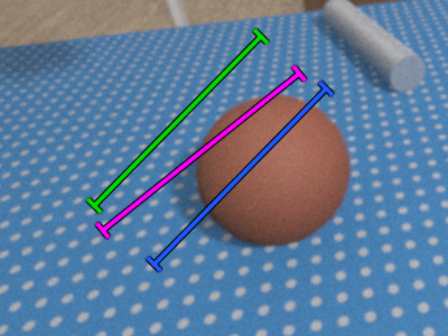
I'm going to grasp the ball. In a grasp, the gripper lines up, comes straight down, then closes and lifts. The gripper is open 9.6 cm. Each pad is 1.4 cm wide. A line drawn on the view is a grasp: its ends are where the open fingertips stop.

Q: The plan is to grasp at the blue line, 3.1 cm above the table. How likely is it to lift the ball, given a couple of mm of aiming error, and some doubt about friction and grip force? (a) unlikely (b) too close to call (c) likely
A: c
